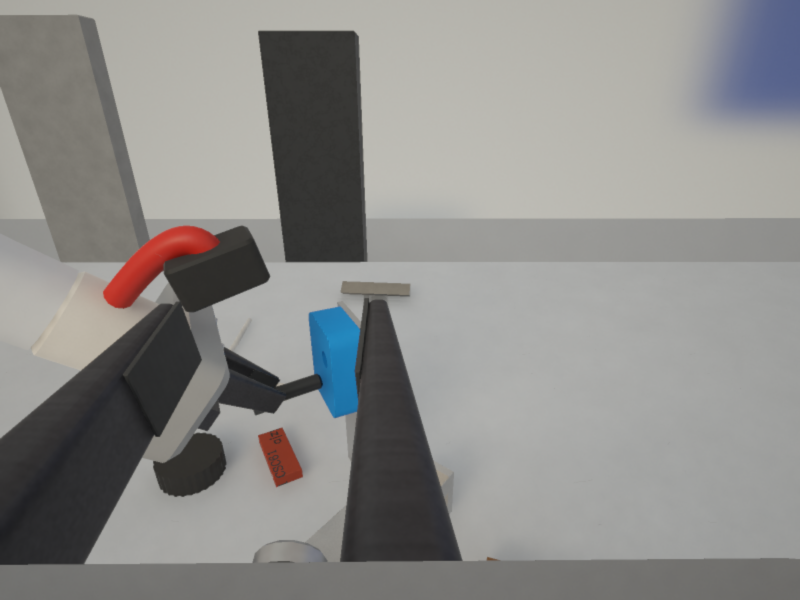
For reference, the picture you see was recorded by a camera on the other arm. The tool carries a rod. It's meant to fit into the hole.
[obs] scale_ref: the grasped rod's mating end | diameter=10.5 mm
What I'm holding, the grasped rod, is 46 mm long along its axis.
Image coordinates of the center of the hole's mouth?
[324, 359]
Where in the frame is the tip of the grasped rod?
[321, 380]
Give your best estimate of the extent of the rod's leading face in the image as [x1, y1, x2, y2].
[319, 374, 322, 385]
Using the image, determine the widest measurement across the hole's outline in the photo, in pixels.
17 px
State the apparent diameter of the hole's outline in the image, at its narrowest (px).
4 px
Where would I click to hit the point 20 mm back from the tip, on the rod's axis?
[291, 390]
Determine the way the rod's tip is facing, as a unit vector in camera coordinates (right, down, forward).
[0.90, -0.26, 0.36]
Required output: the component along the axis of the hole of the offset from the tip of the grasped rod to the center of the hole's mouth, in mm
3.2 mm
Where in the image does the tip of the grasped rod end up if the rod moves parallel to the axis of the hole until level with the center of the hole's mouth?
[325, 379]
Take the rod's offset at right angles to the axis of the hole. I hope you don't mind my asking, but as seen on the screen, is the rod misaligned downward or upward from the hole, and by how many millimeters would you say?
Downward, 12.6 mm
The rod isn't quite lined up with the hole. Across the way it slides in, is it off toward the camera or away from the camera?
away
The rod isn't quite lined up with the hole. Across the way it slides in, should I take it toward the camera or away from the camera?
toward
